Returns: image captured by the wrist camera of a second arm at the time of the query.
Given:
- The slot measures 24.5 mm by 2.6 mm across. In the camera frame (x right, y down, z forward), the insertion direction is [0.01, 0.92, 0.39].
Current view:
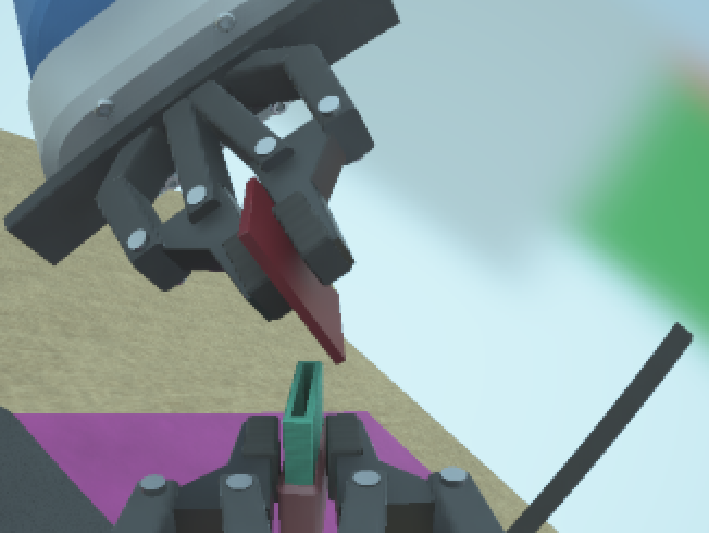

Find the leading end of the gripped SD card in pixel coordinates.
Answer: [338, 327]
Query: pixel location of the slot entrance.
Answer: [304, 387]
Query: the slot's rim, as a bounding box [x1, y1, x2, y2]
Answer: [290, 363, 315, 417]
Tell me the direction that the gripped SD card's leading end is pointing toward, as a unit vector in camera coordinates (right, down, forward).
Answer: [0.51, 0.67, 0.54]
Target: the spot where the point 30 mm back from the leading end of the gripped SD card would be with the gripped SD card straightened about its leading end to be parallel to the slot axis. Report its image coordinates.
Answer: [337, 176]
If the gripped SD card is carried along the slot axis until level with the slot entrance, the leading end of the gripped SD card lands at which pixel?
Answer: [338, 375]
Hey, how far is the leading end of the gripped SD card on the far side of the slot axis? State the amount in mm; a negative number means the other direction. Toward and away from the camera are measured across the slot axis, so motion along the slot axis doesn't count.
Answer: 5.8
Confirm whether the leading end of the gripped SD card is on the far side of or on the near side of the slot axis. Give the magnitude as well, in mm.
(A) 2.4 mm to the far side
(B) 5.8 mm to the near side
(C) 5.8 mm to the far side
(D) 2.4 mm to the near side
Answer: C
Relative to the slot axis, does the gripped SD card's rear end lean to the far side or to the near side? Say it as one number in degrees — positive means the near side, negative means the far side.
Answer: 15
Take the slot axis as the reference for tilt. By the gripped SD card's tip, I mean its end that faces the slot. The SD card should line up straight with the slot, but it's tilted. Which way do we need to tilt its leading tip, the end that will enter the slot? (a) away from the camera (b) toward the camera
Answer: b
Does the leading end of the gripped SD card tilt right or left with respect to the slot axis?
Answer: right
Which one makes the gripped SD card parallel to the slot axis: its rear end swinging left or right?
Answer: right
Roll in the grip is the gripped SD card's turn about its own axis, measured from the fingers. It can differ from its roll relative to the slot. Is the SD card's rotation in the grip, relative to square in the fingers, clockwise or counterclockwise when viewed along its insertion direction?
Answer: Clockwise
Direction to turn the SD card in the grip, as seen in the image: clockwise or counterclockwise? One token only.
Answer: counterclockwise
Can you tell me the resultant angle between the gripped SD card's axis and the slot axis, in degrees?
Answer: 34°
